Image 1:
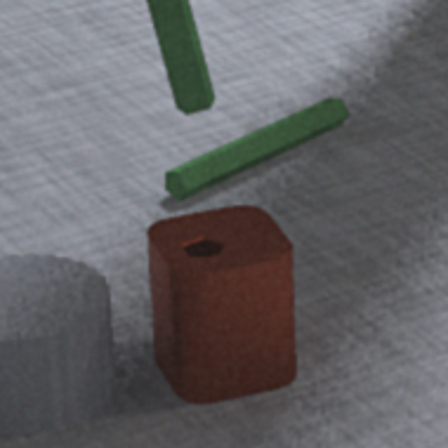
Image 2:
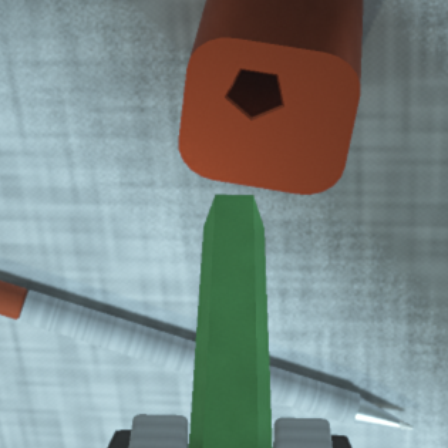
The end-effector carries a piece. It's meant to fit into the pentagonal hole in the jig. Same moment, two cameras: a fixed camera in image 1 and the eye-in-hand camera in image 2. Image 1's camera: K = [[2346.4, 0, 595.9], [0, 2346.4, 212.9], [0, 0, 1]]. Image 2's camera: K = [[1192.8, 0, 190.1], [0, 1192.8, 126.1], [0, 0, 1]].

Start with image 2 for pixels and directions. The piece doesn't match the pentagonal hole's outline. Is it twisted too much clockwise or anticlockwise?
anticlockwise
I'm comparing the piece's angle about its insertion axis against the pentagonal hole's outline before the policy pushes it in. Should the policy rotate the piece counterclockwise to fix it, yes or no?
No.
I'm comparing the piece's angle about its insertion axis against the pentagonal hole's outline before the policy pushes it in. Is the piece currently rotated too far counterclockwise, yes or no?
Yes.
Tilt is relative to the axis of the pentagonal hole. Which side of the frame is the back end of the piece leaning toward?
Right
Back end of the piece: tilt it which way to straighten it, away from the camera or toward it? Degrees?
Away from the camera, 11°
